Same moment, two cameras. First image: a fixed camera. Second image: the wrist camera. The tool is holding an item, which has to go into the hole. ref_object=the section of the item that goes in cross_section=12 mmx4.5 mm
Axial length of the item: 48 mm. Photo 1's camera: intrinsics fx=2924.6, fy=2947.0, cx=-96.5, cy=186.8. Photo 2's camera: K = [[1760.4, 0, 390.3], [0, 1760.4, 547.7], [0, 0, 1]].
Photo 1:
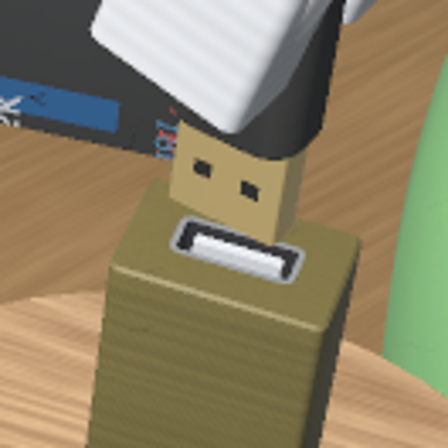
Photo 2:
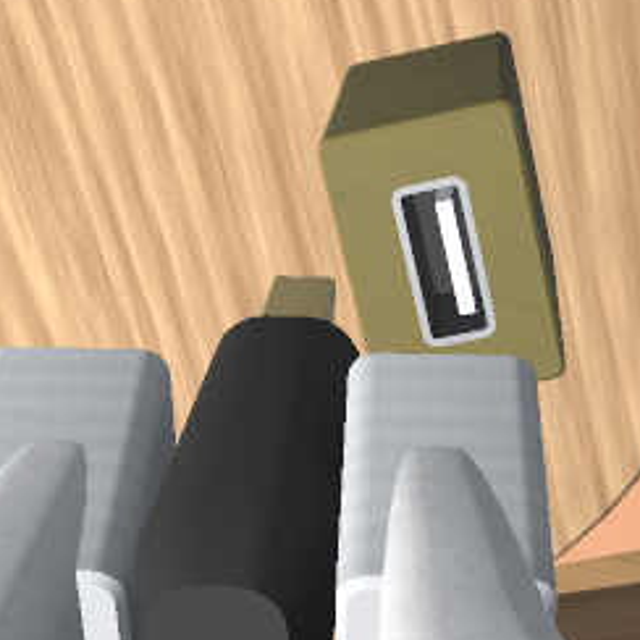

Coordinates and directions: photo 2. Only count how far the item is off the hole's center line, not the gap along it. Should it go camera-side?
Yes.
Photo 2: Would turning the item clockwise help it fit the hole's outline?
No.
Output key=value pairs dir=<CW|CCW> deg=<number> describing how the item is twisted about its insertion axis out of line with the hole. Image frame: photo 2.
dir=CW deg=14
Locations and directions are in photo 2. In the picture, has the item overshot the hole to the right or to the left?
It has overshot to the left.
